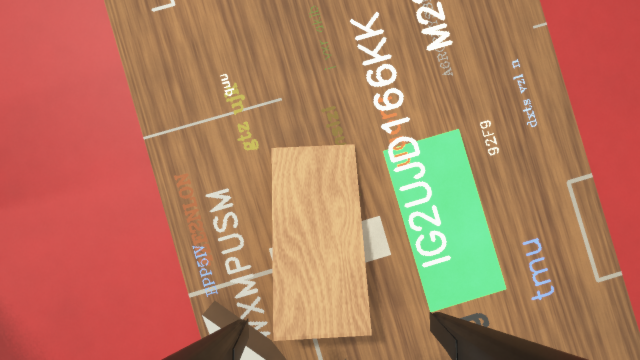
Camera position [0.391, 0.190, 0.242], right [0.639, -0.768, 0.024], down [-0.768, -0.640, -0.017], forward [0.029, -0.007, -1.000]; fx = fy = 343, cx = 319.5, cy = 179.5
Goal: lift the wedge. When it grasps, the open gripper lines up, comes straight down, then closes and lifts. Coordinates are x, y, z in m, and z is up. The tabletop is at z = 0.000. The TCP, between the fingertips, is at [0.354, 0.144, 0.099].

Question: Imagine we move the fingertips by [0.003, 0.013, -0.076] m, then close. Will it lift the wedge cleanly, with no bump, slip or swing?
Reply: Yes

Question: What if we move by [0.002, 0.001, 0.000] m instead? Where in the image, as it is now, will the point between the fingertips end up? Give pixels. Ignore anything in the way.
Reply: [340, 318]

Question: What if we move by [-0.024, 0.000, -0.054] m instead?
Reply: [305, 319]

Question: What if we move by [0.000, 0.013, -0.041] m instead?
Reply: [314, 278]
